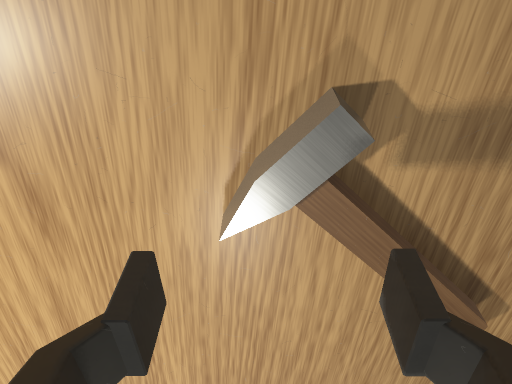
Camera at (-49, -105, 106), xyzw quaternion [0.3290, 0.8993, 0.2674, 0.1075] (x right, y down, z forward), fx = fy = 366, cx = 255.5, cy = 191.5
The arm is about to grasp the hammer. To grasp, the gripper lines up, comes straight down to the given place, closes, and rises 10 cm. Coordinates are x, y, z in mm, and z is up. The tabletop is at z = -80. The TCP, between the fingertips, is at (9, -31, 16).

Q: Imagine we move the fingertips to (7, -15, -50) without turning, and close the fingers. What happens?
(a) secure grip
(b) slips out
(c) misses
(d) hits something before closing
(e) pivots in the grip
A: c
